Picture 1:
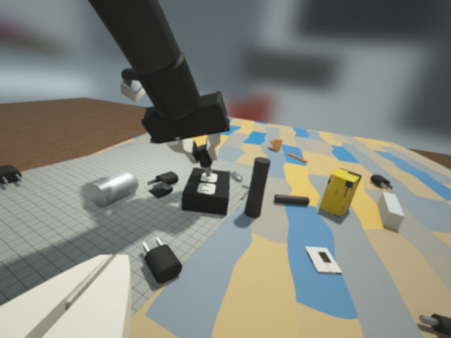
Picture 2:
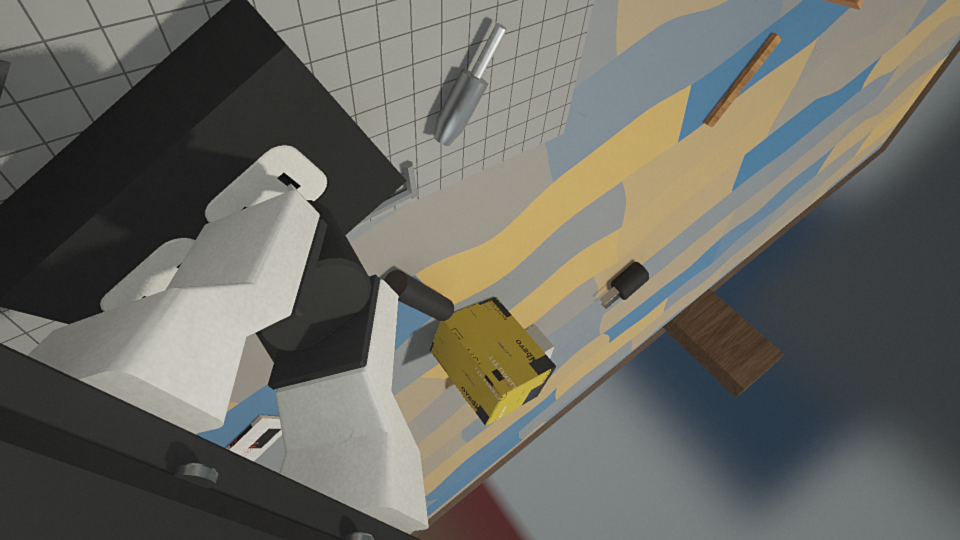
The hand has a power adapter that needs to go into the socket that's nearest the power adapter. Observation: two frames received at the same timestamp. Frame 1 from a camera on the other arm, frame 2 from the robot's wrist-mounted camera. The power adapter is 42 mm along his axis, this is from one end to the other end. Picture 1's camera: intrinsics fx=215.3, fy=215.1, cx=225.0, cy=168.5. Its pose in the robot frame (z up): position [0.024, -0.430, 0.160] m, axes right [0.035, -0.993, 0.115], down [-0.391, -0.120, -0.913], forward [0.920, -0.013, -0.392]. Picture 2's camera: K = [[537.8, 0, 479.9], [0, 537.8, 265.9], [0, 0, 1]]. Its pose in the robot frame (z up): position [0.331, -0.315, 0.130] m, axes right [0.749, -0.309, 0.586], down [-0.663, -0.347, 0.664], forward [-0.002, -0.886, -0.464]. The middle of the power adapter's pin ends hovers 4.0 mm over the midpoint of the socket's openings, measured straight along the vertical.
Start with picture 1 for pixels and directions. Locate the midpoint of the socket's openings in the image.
[209, 177]
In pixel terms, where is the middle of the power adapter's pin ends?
[209, 174]
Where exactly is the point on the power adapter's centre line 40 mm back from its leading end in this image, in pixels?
[202, 148]
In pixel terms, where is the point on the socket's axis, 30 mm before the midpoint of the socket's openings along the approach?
[211, 157]
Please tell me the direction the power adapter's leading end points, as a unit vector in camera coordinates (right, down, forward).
[0.21, 0.90, 0.38]
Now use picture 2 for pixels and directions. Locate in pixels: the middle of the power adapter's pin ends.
[276, 209]
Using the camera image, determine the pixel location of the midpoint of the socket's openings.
[270, 198]
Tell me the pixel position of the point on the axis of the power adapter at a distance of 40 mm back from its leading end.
[313, 301]
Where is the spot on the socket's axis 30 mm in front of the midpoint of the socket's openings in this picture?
[324, 279]
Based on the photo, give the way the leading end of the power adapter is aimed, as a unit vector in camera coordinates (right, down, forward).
[-0.45, -0.52, 0.72]
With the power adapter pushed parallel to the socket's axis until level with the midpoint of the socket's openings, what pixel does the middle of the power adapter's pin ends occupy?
[269, 199]
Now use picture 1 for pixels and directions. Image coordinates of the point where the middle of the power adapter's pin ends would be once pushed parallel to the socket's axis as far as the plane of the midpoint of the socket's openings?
[209, 177]
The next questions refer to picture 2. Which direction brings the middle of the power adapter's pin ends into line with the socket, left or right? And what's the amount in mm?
right, 0.2 mm
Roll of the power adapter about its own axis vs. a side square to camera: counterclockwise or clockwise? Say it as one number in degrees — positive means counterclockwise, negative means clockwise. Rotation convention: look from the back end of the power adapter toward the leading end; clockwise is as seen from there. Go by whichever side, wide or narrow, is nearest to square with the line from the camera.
+22
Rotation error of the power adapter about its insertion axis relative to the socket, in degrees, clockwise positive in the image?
+4
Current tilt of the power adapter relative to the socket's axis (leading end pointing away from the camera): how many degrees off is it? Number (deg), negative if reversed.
+18
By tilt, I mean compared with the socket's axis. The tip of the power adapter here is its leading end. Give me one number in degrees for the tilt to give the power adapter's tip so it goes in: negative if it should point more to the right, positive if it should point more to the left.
+5°
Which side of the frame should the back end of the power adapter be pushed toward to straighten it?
Right
